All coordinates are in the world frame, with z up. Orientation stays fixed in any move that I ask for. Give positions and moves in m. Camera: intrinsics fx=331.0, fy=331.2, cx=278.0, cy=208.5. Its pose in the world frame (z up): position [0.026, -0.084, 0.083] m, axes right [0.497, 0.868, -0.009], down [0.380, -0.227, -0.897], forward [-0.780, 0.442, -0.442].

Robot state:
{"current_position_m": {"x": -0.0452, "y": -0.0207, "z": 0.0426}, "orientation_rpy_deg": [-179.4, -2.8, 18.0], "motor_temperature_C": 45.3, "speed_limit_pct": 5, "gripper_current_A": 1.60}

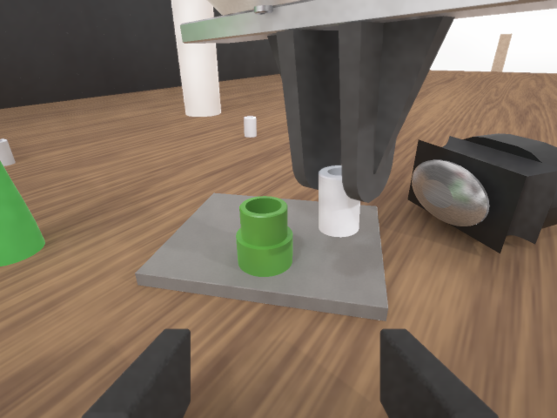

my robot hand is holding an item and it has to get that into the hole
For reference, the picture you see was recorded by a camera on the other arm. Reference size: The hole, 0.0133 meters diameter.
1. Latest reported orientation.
[-179.4, -2.8, 18.0]
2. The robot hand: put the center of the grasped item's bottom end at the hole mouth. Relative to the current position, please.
{"x": -0.0273, "y": -0.0126, "z": -0.0005}
